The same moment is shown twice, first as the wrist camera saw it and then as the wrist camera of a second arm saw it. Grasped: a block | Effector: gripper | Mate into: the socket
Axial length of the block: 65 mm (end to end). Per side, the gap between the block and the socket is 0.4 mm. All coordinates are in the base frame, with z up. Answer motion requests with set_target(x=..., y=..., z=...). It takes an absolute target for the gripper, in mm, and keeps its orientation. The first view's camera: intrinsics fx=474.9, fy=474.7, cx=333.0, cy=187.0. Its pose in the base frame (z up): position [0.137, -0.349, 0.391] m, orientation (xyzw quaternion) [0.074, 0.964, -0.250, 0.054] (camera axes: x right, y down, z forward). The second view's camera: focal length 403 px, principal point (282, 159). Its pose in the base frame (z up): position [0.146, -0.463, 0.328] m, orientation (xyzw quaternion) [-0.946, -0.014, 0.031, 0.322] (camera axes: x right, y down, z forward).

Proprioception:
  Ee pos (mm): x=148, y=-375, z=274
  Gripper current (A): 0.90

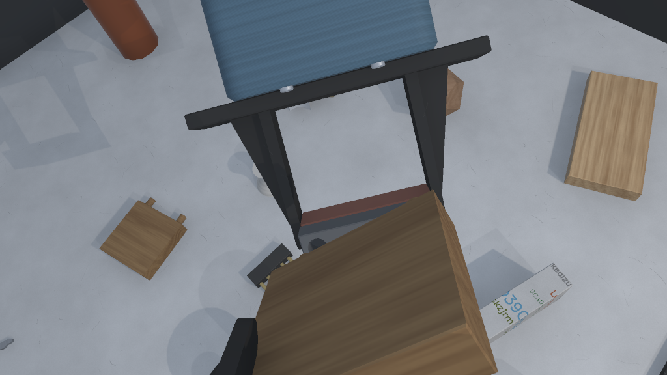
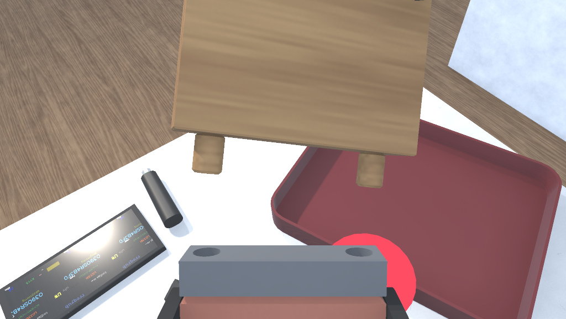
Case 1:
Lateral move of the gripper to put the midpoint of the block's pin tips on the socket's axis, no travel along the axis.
set_target(x=145, y=-368, z=267)
